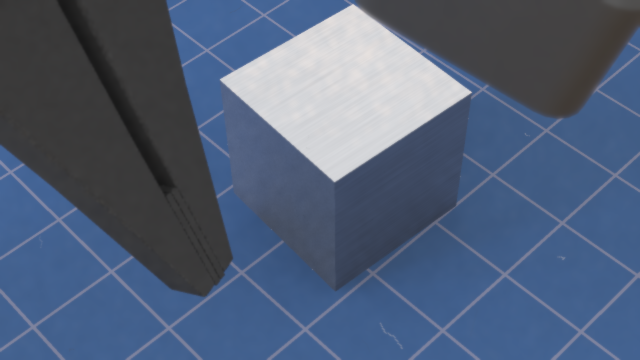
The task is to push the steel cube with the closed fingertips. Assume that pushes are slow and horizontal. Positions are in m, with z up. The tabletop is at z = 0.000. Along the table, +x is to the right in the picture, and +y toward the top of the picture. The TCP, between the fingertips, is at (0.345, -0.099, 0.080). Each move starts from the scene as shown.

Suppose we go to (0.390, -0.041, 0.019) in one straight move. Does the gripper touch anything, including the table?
Yes

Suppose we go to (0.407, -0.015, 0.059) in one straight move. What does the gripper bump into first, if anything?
The steel cube

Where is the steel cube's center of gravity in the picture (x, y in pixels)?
(344, 146)

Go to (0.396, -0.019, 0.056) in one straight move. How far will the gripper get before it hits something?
About 0.065 m

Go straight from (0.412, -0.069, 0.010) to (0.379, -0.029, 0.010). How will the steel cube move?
It slides, and turns clockwise by about 35° (seen from above).

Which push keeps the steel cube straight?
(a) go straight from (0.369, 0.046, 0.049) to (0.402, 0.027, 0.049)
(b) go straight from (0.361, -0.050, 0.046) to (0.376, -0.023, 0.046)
(b)
